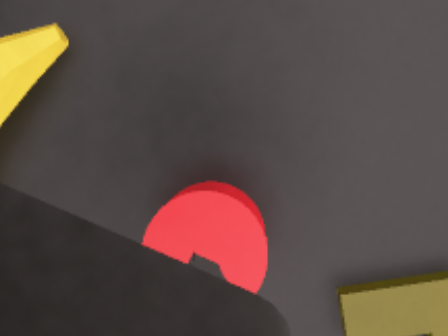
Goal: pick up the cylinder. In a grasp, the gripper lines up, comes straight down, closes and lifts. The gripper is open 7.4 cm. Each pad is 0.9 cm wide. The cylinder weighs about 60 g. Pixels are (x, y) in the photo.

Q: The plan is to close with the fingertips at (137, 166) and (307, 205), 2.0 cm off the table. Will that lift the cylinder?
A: No
